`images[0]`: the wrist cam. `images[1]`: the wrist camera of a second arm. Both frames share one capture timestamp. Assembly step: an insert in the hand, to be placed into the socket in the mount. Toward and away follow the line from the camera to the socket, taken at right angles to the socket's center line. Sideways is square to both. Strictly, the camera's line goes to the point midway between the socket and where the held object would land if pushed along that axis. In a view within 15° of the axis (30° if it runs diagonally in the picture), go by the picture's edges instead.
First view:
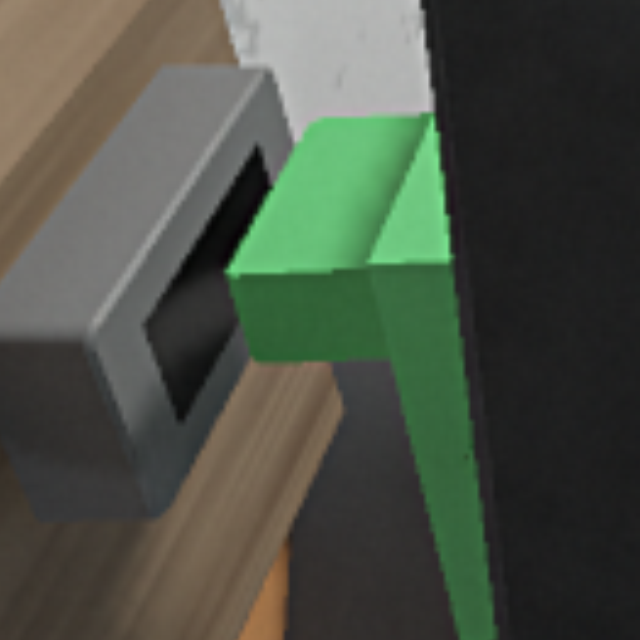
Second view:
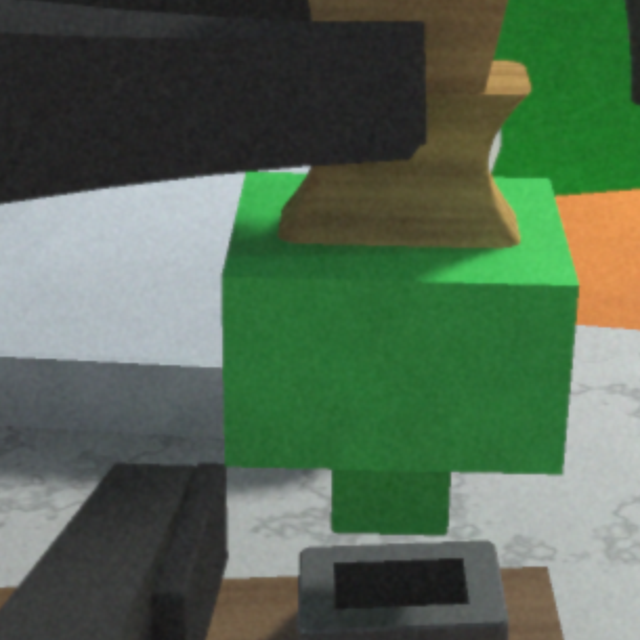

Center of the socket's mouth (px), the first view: (221, 277)
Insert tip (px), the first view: (281, 236)
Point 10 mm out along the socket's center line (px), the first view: (354, 276)
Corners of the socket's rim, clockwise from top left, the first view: (258, 140), (287, 236), (180, 427), (142, 325)
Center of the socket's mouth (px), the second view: (400, 583)
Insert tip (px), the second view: (389, 517)
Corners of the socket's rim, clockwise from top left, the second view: (333, 562), (463, 557), (469, 604), (334, 609)
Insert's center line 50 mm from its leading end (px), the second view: (402, 124)
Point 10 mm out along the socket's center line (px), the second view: (398, 512)
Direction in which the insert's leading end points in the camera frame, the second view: [-0.02, 0.89, 0.45]
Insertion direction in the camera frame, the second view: [0.03, 0.89, 0.45]
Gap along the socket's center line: 6 mm
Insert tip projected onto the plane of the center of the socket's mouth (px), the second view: (390, 560)
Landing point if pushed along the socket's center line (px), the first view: (196, 237)

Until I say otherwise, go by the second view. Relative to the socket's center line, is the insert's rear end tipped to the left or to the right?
Right

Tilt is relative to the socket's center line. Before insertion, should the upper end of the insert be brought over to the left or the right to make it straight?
left

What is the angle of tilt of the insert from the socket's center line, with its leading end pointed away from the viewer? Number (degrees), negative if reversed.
0

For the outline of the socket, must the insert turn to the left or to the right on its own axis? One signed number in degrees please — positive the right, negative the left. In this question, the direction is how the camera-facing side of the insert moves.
+2

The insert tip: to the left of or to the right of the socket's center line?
Left

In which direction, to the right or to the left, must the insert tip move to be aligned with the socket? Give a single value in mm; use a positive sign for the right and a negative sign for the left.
+1

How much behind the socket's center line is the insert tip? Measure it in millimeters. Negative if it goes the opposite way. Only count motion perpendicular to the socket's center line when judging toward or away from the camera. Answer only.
+5

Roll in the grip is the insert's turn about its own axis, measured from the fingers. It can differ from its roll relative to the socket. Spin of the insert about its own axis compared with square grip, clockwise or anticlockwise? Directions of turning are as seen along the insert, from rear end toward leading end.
Anticlockwise

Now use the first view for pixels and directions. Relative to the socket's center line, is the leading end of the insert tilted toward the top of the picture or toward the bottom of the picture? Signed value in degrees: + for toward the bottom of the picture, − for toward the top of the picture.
+2

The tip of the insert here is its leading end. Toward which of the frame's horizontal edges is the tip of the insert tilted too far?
Toward the bottom edge

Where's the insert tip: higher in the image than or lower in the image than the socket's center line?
Higher

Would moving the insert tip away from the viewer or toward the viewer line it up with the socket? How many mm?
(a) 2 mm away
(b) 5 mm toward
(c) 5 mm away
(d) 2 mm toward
c
